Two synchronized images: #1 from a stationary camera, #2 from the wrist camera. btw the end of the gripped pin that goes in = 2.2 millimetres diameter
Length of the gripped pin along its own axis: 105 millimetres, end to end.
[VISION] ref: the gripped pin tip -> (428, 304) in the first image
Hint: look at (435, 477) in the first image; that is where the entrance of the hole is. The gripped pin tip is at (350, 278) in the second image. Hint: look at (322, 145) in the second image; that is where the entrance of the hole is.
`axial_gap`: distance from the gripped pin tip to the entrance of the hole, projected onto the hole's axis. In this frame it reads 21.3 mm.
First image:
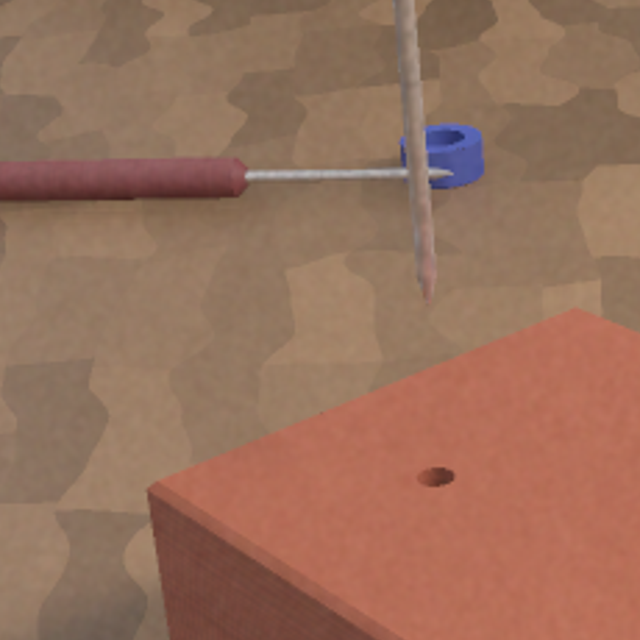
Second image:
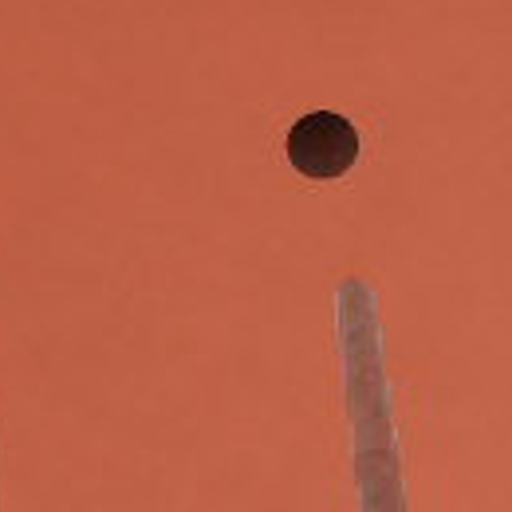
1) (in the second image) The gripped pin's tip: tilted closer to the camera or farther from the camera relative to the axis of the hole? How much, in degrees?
0.0 deg

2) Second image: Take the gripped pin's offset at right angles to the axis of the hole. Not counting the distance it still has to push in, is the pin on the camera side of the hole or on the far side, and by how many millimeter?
On the far side, 0.6 mm.

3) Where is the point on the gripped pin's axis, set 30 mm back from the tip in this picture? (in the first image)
(406, 34)

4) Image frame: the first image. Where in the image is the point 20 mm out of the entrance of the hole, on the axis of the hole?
(422, 315)

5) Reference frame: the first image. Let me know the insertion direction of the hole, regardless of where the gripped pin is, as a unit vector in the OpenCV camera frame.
[0.10, 0.88, 0.46]

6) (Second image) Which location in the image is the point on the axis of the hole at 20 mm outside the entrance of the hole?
(338, 260)

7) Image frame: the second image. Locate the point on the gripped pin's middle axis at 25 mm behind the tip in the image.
(377, 474)

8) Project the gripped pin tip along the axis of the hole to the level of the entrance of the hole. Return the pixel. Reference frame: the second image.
(332, 153)

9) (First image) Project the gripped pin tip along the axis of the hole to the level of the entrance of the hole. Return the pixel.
(442, 477)
